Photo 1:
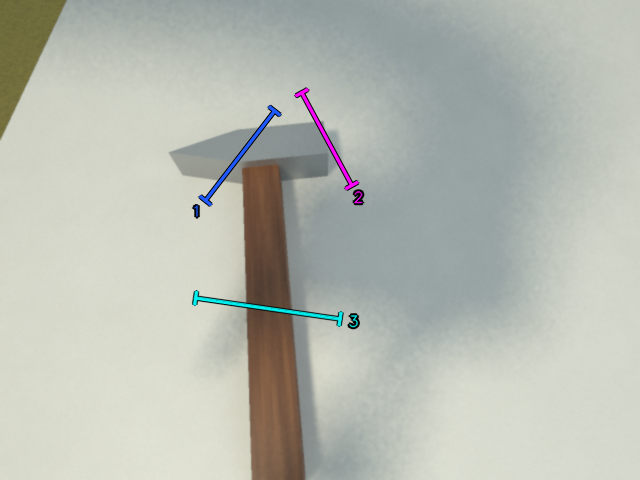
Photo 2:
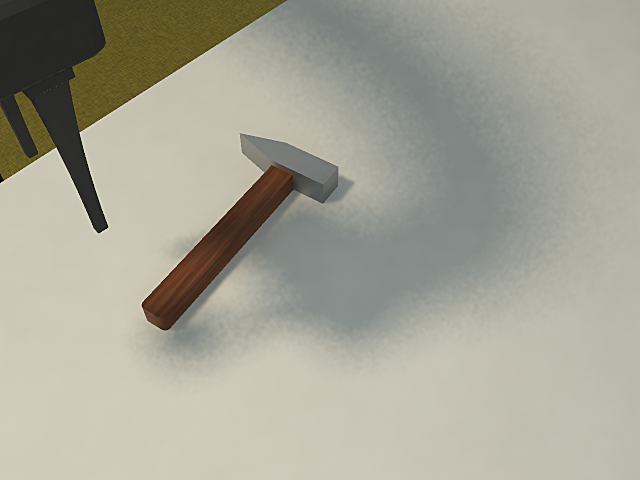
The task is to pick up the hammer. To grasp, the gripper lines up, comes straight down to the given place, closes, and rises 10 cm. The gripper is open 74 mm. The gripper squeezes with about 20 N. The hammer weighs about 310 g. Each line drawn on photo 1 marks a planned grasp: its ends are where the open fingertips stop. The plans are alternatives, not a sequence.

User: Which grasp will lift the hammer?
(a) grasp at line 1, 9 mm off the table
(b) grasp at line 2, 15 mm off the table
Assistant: (a)
